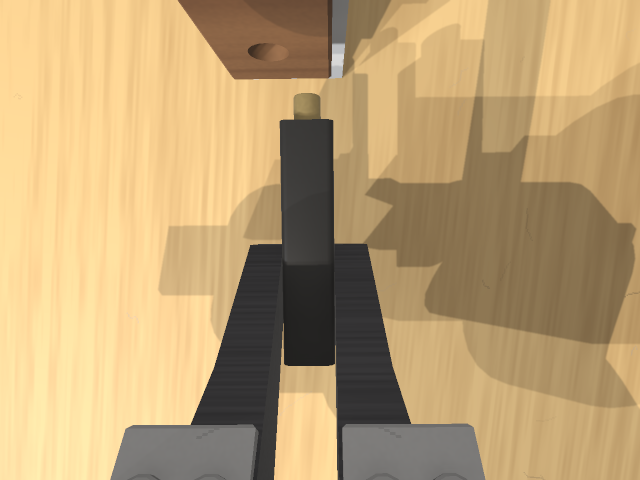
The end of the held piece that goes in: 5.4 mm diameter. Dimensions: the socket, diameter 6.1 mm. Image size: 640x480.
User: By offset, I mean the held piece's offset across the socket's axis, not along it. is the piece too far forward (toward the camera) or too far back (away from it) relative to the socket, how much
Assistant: too far back, 17.2 mm
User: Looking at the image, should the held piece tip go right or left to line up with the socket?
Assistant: Left
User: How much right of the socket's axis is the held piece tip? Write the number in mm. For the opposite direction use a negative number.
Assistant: 6.4
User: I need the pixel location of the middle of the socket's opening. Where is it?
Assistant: [268, 52]
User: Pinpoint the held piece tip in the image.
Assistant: [307, 97]
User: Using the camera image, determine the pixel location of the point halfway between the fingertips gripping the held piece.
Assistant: [309, 252]
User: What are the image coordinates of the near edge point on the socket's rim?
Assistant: [267, 43]
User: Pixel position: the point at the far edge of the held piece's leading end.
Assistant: [306, 101]
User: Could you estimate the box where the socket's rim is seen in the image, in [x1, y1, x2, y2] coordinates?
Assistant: [247, 43, 289, 61]
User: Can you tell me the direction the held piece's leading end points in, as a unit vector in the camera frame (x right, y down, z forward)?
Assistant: [-0.01, -1.00, -0.07]
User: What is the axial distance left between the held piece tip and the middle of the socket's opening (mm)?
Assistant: 0.9
